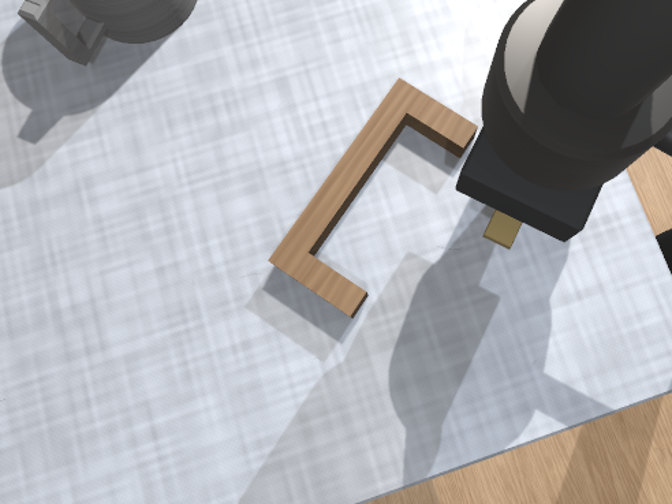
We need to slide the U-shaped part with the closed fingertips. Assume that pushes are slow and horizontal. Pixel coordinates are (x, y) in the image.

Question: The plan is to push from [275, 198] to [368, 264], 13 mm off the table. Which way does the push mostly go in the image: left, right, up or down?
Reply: right

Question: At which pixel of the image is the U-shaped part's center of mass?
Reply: [363, 187]

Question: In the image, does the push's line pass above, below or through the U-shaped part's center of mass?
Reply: Below it

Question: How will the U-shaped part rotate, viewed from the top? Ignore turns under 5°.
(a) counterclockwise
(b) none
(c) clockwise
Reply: a
